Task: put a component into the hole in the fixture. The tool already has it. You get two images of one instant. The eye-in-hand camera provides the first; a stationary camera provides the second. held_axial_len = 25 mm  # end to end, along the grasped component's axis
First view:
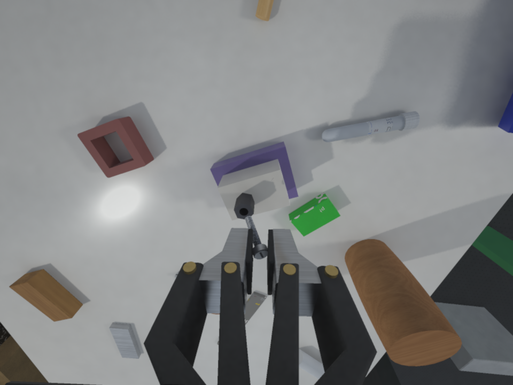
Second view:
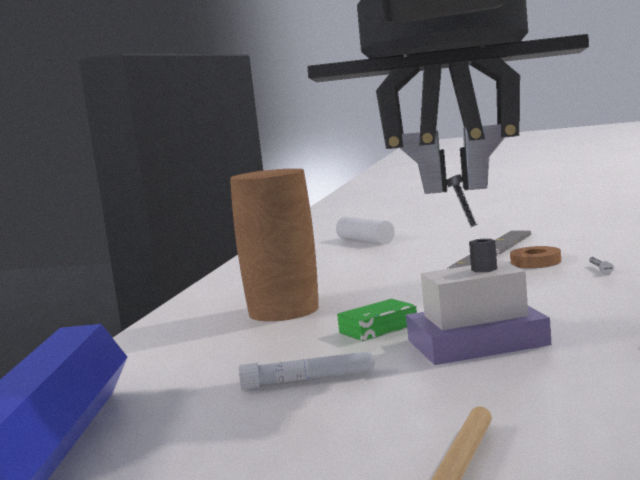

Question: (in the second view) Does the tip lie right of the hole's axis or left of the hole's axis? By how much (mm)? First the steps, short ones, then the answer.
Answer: Tip at (474,226), hole at (482,240)
Gap along the axis ≈ 7.2 mm
Pushed straight in, it lands at (475,241)
Its miss has a component of 6.8 px left
Scale that way ≈ 2.2 px/mm
Offset = 6.8 / 2.2 = 3.1 mm
So: 3.1 mm left
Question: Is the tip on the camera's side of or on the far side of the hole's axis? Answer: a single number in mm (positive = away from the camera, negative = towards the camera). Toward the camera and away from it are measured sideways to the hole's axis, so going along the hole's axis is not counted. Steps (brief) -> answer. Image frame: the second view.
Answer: The second view: tip at (474,226), hole at (482,240)
The first view: tip at (248,218), hole at (243,211)
Let g be the gap along the axis, d the offset away from the second view's camera, and s the offset to the right in the second view
s ≈ -3.1 mm
In the second view it looks 6.9 mm out along the axis: 0.98 g + 0.2 d = 6.9
In the first view it looks 3.1 mm out along the axis: 0.54 g + 0.83 d + 0.1 s = 3.1
Solving: g = 7.2 mm, d = -0.5 mm
So: -0.5
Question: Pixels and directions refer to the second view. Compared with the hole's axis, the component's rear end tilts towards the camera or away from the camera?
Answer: away
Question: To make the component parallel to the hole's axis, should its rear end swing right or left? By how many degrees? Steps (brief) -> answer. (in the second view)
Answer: Tip at (474,226)
20 mm back along its center line: (457,186)
If it were straight, that would be at (470,183)
The difference has a component of 14.1 px left
At about 2.21 px/mm, that's 14.1 / 2.21 = 6.4 mm
Its rear end leans asin(6.4 / 20) = 19° that way, so its tip points right
So: 19° right
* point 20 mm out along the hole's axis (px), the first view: (240,233)
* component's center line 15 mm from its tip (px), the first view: (255,239)
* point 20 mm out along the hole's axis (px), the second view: (478,198)
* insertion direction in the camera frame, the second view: [0.11, 0.98, 0.19]
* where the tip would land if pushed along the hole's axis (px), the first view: (249,211)
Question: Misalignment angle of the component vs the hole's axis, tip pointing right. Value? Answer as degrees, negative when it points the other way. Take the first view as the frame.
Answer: -20
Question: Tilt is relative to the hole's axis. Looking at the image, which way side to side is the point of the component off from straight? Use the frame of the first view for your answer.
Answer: Left
